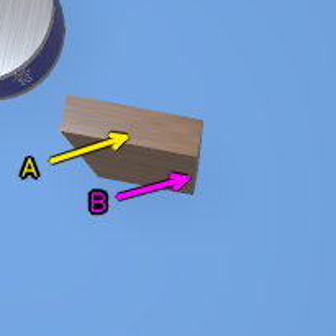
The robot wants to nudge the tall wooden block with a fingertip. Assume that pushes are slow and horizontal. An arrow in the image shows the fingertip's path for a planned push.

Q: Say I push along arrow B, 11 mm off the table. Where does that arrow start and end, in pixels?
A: From (118, 196) to (186, 178)

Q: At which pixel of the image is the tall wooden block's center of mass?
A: (141, 153)

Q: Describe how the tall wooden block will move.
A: It slides, and turns counterclockwise by about 15° (seen from above).
